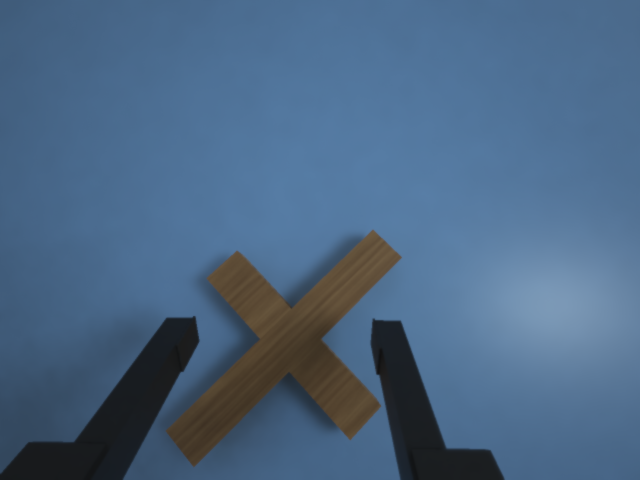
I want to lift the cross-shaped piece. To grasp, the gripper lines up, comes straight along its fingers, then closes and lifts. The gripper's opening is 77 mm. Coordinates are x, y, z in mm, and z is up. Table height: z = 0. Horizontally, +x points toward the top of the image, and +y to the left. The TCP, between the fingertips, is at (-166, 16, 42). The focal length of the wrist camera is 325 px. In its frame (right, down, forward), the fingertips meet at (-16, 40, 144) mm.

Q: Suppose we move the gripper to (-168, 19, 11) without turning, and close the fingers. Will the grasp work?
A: Yes.

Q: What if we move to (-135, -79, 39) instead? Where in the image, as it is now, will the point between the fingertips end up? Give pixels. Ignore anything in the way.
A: (487, 261)

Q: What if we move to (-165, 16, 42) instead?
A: (284, 326)
